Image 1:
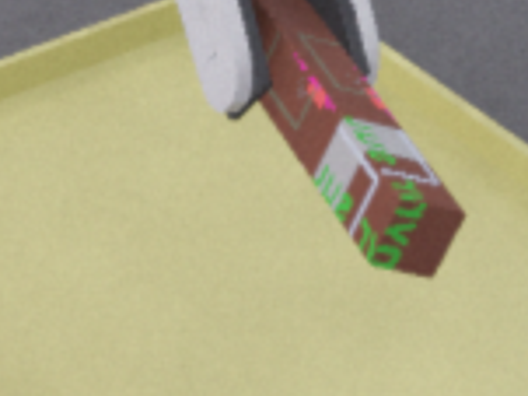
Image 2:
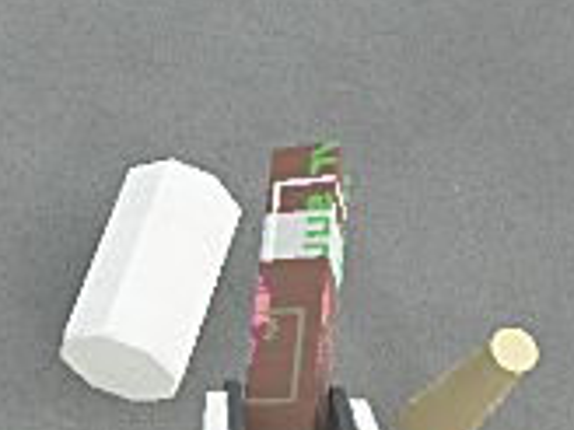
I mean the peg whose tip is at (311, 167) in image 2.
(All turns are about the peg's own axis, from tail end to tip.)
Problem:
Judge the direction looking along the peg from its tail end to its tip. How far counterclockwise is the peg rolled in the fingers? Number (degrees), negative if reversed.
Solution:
+19
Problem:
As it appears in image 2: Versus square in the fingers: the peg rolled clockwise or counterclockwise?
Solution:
counterclockwise
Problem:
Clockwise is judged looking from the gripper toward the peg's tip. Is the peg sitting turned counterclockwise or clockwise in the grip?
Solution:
counterclockwise
